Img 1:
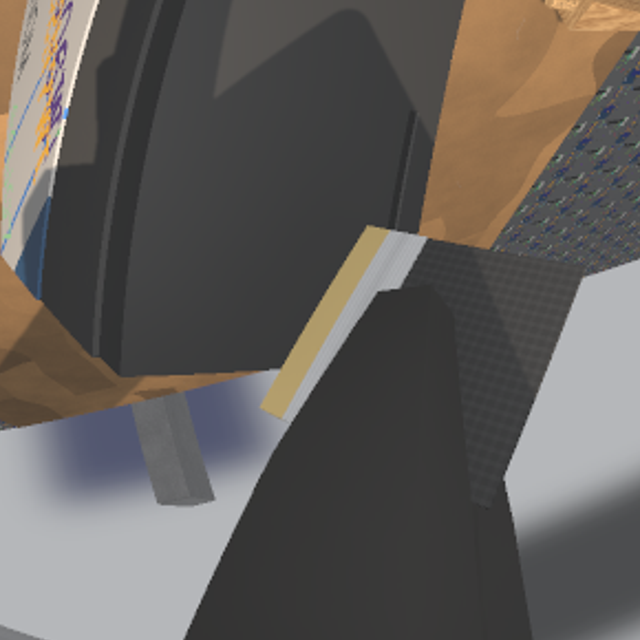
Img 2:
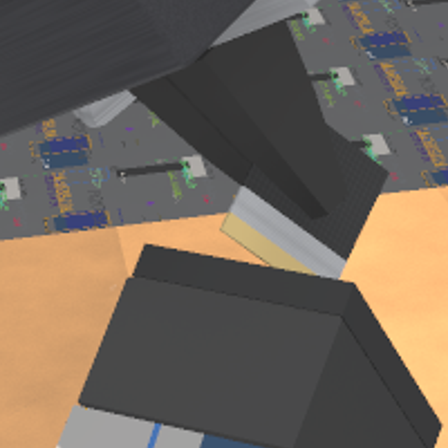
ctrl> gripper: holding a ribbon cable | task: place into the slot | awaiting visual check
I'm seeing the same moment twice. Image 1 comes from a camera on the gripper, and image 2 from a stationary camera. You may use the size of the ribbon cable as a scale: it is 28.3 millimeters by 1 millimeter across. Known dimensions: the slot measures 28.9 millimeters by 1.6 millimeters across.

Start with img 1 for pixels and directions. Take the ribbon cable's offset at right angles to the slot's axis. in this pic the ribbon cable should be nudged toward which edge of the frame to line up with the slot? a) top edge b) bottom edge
a
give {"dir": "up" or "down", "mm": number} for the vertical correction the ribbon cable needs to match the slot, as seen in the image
{"dir": "up", "mm": 17}
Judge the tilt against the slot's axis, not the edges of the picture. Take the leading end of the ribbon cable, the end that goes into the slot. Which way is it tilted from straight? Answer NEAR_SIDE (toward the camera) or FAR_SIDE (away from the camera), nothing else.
NEAR_SIDE
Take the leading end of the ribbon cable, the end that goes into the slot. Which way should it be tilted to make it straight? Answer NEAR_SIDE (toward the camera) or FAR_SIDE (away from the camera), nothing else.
FAR_SIDE
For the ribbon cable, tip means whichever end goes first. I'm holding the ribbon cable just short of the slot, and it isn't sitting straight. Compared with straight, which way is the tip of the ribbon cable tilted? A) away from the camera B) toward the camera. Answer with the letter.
B
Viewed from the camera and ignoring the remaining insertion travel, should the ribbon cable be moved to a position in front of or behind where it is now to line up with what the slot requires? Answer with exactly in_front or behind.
behind
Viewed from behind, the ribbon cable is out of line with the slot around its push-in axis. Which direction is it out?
Clockwise
